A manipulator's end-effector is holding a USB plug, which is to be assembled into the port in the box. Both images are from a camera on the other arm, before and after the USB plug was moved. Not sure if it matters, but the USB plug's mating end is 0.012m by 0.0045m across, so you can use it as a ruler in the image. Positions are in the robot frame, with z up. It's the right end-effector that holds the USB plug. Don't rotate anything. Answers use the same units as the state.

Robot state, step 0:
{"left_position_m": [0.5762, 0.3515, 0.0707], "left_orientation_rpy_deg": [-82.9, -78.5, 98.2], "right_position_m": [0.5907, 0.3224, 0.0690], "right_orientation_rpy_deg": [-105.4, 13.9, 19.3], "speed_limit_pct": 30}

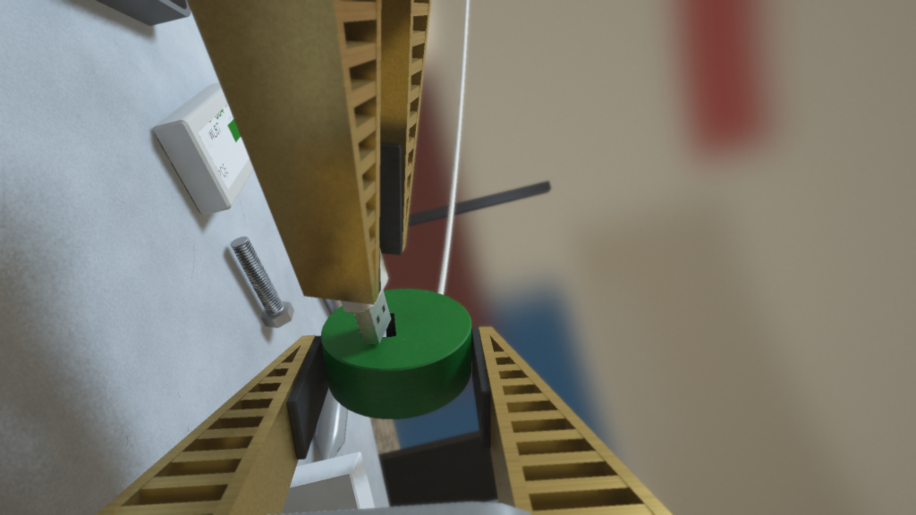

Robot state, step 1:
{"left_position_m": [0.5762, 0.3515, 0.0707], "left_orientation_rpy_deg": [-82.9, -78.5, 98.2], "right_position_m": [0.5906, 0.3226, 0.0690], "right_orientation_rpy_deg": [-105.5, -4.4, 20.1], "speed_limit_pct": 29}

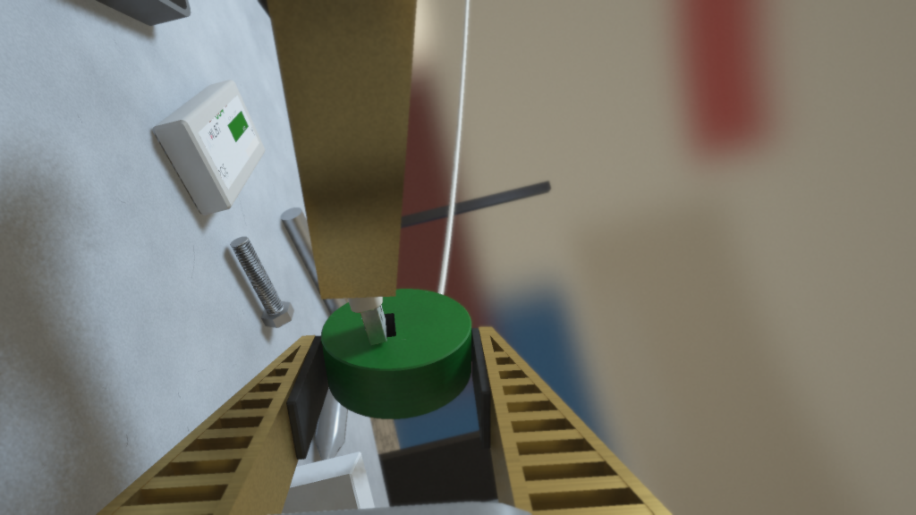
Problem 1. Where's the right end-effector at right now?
[0.5906, 0.3226, 0.0690]
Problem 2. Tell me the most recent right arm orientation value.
[-105.5, -4.4, 20.1]
